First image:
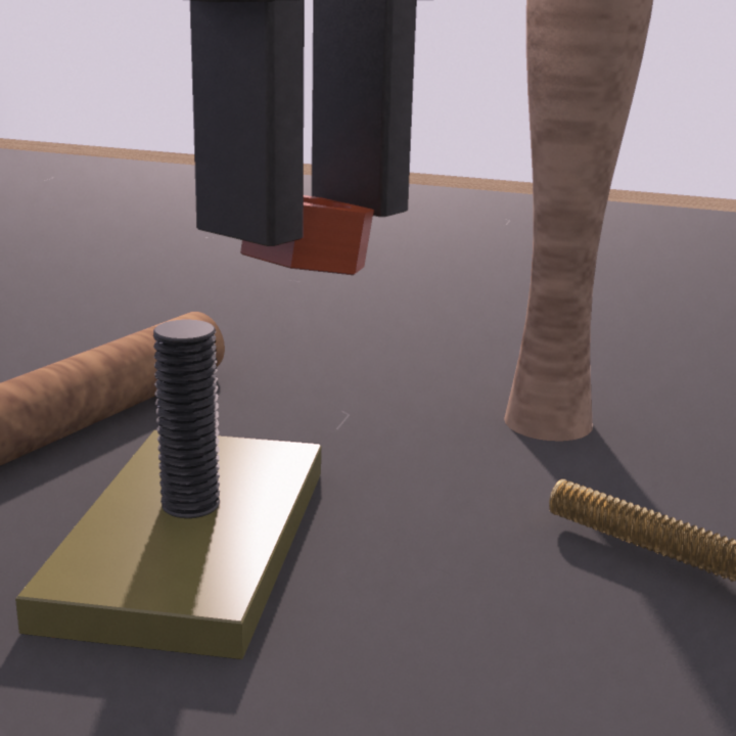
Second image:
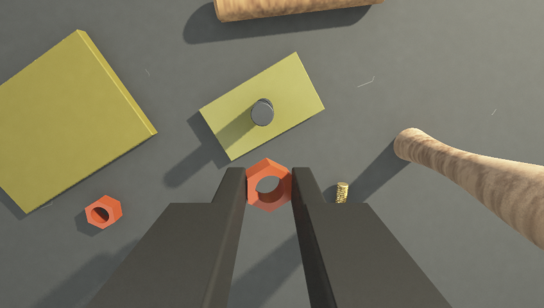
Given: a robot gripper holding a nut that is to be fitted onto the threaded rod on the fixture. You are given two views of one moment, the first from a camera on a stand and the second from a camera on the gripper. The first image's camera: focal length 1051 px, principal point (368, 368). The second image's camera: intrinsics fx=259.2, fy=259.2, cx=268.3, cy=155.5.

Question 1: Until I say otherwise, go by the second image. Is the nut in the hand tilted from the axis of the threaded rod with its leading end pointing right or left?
left
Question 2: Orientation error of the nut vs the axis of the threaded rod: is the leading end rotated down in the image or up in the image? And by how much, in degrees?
1° up
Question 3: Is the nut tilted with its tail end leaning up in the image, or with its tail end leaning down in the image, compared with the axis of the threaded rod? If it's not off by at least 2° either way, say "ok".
ok
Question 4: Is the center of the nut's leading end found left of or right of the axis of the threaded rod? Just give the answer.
right
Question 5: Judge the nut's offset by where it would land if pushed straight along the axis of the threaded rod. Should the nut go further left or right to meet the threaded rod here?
left
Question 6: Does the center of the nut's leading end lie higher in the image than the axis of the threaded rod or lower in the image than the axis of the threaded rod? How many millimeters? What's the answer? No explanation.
28 mm lower
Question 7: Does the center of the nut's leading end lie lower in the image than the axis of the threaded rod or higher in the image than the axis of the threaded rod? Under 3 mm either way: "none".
lower
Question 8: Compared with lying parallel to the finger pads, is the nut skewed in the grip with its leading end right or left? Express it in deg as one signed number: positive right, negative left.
-11
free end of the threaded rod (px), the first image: (184, 328)
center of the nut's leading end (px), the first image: (303, 261)
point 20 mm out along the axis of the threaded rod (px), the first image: (180, 223)
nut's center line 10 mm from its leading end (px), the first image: (312, 202)
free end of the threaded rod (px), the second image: (262, 114)
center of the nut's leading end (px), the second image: (265, 180)
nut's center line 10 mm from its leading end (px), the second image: (270, 189)
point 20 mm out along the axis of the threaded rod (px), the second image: (261, 120)
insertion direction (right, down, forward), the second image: [0.00, -0.28, 0.96]
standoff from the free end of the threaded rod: 18 mm
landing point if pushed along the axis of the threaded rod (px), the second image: (266, 167)
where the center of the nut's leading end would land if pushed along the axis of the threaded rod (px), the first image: (303, 361)
